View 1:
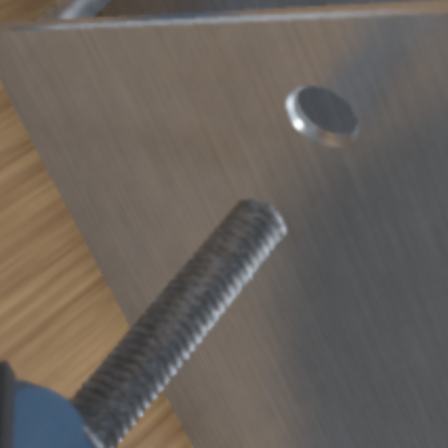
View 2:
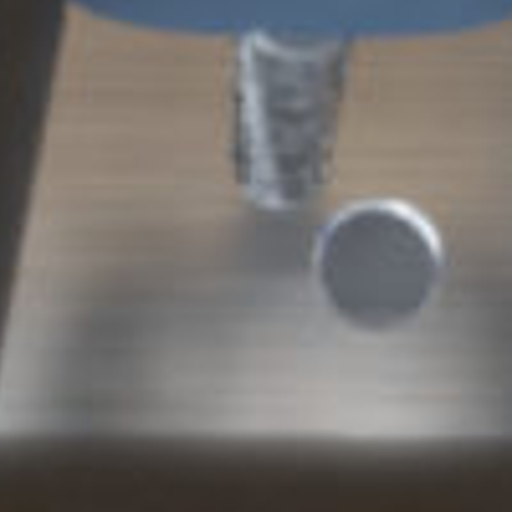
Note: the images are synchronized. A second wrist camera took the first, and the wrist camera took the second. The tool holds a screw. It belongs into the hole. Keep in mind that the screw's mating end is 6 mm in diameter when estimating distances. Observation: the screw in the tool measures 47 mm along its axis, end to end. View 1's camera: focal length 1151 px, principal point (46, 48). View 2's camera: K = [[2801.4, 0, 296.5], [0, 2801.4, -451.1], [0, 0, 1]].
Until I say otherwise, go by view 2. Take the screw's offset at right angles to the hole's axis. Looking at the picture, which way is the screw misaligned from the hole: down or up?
Up
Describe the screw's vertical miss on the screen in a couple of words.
Too far up
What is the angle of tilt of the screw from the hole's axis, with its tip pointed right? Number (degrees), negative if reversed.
-2
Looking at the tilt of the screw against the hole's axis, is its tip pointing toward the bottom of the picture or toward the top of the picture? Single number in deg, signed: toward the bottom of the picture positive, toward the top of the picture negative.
2
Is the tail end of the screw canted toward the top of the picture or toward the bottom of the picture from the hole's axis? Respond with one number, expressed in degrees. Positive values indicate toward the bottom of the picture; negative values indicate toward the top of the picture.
-2
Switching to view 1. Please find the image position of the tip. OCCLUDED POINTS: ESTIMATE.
(262, 218)
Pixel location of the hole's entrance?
(322, 116)
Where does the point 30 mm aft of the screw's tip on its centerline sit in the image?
(88, 428)
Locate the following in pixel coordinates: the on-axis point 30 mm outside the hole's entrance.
(174, 320)
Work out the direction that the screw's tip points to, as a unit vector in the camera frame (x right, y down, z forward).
[0.62, -0.54, 0.57]
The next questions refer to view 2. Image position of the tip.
(280, 159)
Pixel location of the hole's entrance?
(377, 265)
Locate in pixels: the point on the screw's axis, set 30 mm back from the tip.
(297, 8)
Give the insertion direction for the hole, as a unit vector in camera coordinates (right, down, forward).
[0.00, 0.40, 0.91]
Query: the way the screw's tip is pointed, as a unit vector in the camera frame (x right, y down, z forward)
[-0.03, 0.44, 0.90]
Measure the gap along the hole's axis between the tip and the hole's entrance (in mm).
9.9 mm
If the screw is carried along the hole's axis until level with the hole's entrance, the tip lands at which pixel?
(281, 192)
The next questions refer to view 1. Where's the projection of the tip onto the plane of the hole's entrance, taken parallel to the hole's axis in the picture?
(304, 158)
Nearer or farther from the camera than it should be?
farther
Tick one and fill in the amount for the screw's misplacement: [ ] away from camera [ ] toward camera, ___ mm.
Away from camera, 7.3 mm
